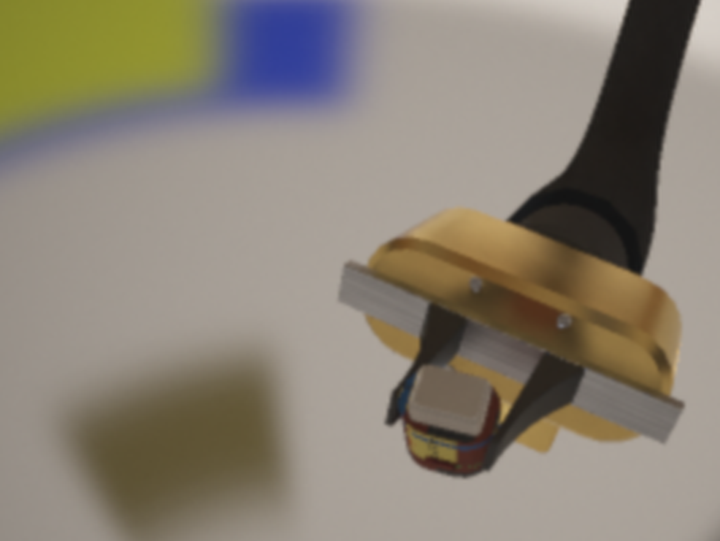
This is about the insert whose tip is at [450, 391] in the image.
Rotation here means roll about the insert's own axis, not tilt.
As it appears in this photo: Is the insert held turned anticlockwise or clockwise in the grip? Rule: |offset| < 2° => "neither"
anticlockwise
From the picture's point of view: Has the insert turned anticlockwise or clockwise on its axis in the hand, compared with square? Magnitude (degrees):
anticlockwise, 12°
